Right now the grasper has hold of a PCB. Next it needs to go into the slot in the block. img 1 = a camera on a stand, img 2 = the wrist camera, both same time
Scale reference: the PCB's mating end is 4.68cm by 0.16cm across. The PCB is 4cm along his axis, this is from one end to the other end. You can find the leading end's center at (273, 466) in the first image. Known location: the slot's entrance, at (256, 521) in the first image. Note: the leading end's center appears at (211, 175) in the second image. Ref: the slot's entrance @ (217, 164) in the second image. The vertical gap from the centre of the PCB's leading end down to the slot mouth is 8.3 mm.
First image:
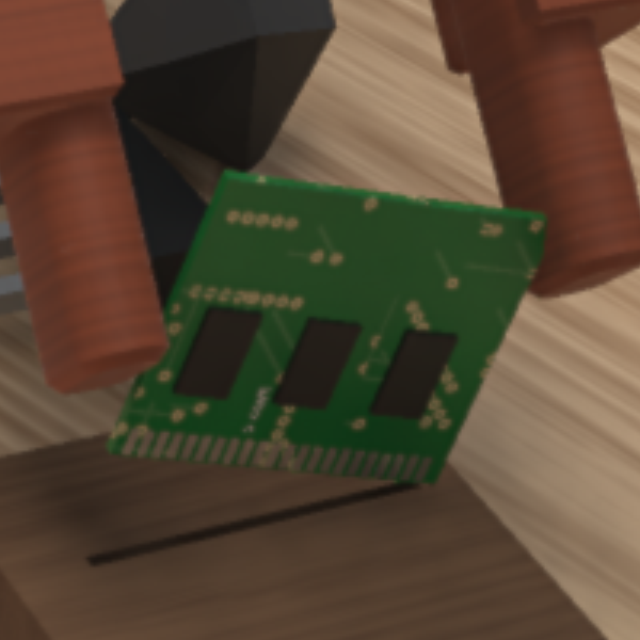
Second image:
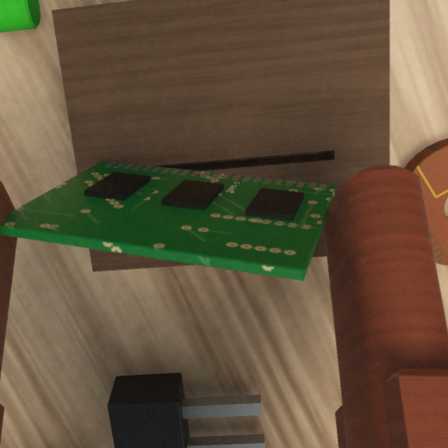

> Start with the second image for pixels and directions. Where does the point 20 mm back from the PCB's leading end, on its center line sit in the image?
(178, 207)
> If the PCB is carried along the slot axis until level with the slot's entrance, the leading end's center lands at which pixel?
(212, 165)
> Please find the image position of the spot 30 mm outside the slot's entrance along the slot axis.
(215, 211)
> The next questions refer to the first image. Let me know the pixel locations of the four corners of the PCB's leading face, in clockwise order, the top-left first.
(108, 447), (426, 477), (432, 485), (113, 455)
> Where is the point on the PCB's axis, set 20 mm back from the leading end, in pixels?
(334, 332)
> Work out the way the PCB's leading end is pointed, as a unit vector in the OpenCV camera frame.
[-0.34, 0.86, 0.38]
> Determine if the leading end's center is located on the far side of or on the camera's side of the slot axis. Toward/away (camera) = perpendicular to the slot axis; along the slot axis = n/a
Far side
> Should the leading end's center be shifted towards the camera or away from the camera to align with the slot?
Towards
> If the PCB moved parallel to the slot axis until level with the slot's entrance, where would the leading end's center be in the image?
(264, 520)
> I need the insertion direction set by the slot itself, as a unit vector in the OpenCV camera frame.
[-0.11, 0.86, 0.50]
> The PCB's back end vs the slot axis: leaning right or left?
Right
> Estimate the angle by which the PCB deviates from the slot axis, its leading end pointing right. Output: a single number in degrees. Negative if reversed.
-12.4
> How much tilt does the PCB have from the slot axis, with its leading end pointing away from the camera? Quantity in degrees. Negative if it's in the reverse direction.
-8.1
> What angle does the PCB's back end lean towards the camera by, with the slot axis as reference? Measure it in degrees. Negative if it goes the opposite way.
-8.1
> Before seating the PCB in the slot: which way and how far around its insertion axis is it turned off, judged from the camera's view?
clockwise 6.8°
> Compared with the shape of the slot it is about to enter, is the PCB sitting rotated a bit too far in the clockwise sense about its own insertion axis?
Yes
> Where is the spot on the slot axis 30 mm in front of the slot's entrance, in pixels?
(291, 323)
